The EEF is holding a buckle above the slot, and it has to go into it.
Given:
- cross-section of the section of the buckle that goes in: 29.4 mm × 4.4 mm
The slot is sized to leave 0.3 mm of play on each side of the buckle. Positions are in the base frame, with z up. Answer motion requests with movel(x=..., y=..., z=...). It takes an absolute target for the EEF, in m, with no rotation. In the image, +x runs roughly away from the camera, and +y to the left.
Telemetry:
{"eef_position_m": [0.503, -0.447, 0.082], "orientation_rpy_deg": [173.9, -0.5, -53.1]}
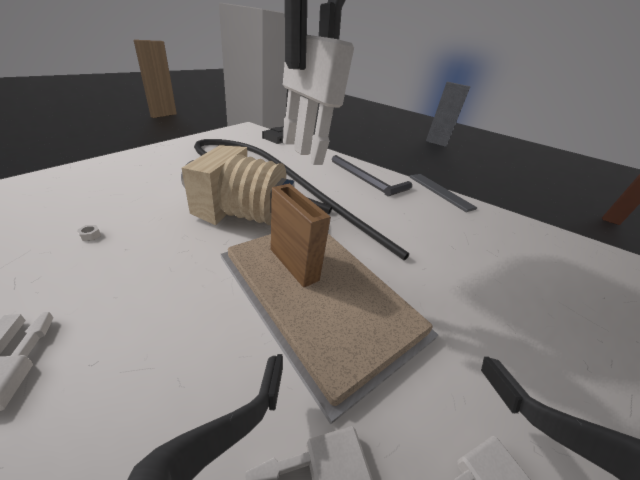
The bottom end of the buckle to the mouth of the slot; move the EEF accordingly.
movel(x=0.510, y=-0.447, z=0.055)
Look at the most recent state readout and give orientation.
[173.9, -0.5, -53.1]
